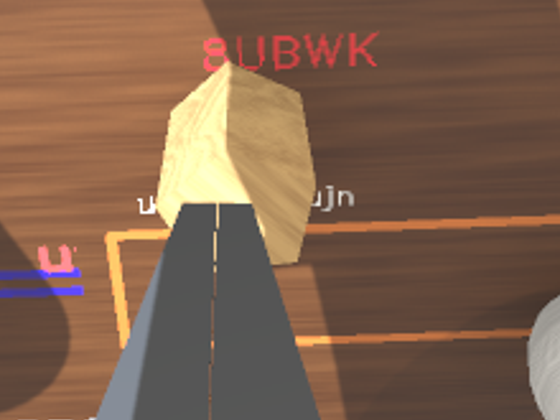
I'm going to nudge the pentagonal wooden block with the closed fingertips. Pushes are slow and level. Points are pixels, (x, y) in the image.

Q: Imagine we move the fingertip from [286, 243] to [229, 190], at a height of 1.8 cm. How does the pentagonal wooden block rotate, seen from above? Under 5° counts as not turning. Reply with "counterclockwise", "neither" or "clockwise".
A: clockwise
